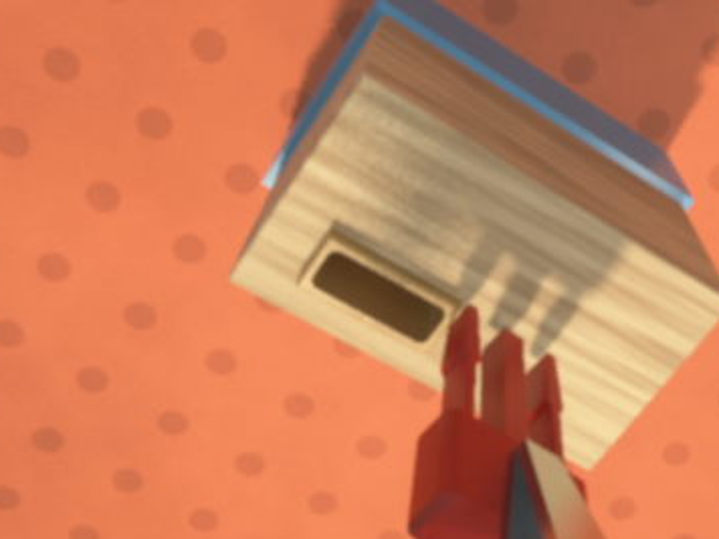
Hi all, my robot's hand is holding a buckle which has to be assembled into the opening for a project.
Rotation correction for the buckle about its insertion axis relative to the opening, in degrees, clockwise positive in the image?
-4
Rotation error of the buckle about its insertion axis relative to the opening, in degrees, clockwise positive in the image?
+4
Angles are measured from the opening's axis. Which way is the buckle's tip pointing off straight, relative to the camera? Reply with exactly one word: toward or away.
toward
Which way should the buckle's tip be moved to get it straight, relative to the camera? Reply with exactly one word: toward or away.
away
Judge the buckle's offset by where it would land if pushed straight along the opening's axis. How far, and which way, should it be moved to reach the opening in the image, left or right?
17.8 mm left
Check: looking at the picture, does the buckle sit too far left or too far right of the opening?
Too far right
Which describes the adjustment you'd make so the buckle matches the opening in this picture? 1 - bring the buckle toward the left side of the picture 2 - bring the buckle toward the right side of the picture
1
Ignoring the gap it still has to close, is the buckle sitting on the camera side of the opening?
No
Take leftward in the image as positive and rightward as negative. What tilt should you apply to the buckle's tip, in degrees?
2°
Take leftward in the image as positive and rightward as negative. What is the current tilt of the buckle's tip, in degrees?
-2°
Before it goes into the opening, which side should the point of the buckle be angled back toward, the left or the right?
It should be angled back toward the left.
